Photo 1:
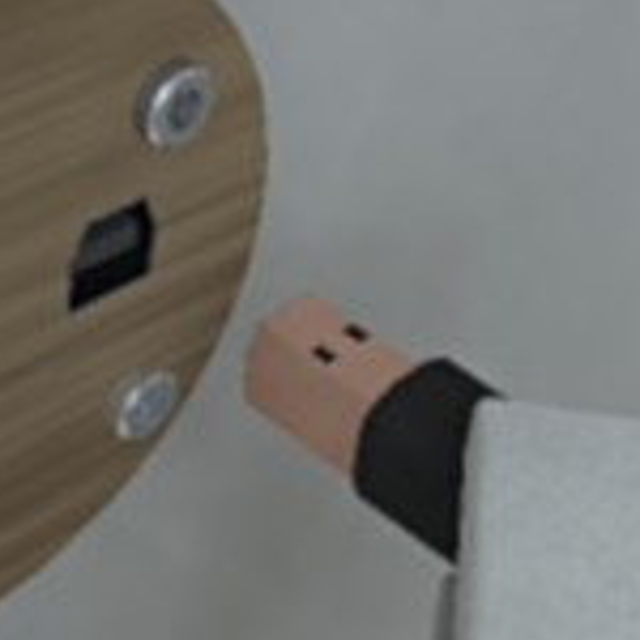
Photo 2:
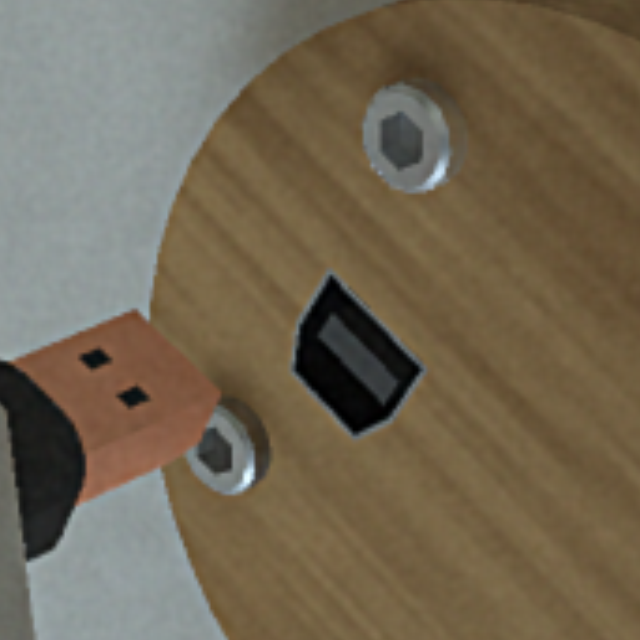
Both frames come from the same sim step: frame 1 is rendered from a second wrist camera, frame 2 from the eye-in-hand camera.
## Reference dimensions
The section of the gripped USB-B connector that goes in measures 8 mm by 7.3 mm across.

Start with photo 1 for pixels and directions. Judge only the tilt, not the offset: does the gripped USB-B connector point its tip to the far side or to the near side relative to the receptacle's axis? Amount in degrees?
0°
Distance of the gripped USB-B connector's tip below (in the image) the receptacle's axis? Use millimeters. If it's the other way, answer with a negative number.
-2.0
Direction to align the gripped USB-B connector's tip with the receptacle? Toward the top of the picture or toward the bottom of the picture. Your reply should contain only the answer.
down
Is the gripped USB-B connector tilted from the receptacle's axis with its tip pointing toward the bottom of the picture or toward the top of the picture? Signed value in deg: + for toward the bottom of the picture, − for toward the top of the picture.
0
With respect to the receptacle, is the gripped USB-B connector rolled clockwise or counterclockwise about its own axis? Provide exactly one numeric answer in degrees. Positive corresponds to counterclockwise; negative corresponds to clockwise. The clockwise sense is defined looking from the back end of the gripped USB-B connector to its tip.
5
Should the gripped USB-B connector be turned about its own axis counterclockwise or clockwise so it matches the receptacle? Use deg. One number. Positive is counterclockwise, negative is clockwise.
-5
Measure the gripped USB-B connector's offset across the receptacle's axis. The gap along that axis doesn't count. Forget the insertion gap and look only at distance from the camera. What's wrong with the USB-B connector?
Too far from the camera.
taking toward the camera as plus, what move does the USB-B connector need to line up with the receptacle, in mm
+2.8 mm
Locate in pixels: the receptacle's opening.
(112, 252)
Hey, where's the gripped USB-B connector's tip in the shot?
(279, 340)
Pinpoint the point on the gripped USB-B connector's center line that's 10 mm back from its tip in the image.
(378, 410)
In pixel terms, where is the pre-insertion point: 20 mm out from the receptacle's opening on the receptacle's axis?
(304, 391)
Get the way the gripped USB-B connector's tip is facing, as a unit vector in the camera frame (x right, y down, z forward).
[-0.78, -0.56, 0.27]
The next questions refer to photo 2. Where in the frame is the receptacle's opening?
(349, 362)
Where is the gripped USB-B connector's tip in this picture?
(162, 391)
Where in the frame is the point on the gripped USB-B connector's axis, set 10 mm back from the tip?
(44, 443)
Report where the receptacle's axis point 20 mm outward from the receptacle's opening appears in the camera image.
(129, 465)
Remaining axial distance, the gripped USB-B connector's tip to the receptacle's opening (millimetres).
14.4 mm
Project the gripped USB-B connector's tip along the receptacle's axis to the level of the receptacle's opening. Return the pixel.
(318, 320)
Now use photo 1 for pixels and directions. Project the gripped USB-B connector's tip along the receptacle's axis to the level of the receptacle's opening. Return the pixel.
(144, 243)
